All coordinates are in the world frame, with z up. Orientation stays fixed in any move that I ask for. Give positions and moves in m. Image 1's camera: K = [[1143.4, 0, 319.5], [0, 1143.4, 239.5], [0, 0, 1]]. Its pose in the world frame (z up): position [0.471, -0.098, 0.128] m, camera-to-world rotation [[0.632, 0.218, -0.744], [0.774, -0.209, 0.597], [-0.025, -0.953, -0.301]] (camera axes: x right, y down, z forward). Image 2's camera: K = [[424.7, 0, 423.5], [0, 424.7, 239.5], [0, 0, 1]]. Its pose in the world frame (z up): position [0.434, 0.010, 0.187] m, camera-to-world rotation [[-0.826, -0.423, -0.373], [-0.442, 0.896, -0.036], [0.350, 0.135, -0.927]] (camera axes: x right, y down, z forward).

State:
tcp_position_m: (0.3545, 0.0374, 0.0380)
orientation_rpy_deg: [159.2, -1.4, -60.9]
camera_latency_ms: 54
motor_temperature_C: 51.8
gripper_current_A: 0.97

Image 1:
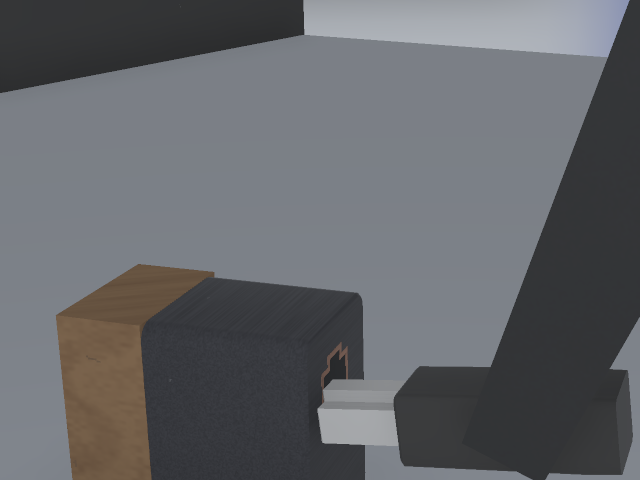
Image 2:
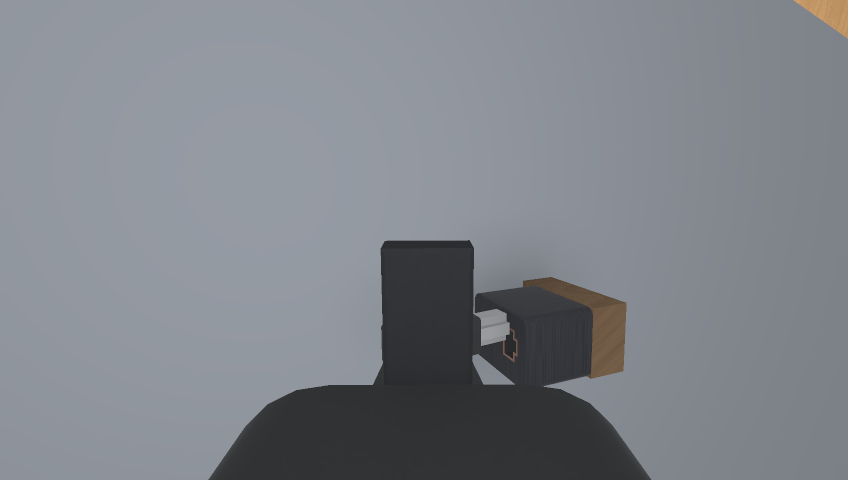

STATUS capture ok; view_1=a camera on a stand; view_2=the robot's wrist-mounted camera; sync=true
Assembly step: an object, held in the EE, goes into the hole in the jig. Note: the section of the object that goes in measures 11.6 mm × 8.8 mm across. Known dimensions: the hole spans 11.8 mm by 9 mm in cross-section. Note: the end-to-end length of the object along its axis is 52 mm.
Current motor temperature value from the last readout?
51.8 C

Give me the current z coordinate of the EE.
0.0380 m
